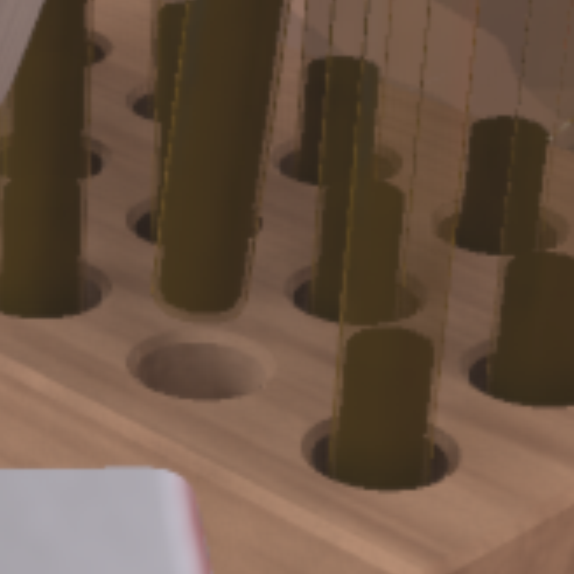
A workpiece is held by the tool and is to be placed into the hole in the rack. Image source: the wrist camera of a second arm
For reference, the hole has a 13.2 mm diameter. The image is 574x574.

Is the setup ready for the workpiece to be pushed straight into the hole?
No. Tilt the workpiece's back end 4° to the left, pivoting on its tip. Then guide it straight in.
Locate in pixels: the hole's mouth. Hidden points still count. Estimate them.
[201, 363]
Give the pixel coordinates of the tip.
[198, 303]
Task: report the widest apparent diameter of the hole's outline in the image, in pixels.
130
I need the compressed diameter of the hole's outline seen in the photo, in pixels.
61
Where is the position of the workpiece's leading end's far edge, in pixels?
[199, 284]
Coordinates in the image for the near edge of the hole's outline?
[199, 395]
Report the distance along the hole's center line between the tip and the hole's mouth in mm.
6.9 mm
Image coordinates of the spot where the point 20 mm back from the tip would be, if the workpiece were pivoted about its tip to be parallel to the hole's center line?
[207, 119]
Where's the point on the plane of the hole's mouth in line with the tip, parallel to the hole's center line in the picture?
[194, 364]
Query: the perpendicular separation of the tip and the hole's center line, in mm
0.7
